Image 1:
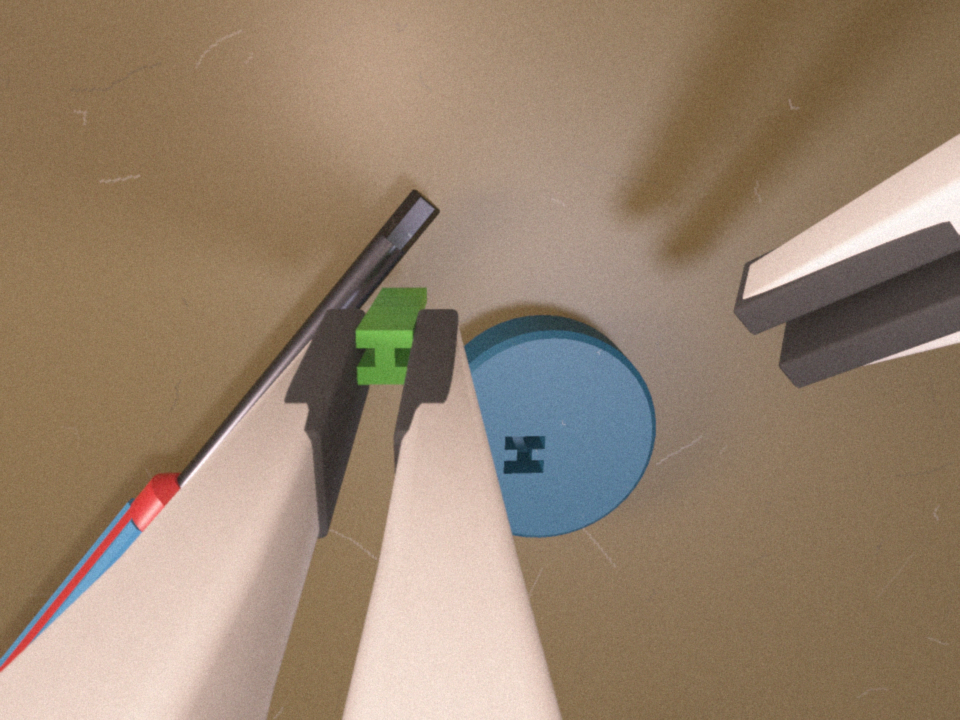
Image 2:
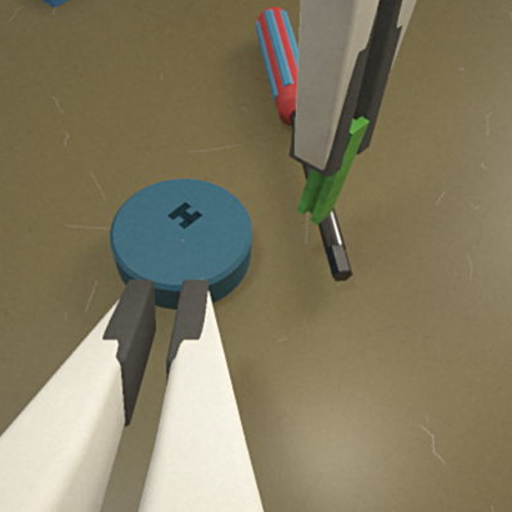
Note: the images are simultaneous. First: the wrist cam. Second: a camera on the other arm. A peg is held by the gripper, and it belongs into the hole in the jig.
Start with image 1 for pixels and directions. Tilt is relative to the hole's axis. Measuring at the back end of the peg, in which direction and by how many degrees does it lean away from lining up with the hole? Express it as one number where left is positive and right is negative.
+6°
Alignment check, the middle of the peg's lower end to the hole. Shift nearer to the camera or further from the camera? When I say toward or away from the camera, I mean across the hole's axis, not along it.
Further
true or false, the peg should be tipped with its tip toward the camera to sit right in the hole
true
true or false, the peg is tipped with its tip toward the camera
false
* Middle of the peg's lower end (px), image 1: x=405, y=309
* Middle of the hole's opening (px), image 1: x=524, y=454
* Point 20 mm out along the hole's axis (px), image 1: x=543, y=503
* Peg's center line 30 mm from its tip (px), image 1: x=387, y=352
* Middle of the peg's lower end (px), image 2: x=314, y=211
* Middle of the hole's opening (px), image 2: x=185, y=215
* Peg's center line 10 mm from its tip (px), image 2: x=323, y=187
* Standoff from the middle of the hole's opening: 8 mm
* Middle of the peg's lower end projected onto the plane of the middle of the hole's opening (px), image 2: x=310, y=227
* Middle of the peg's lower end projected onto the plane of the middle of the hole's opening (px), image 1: x=403, y=298
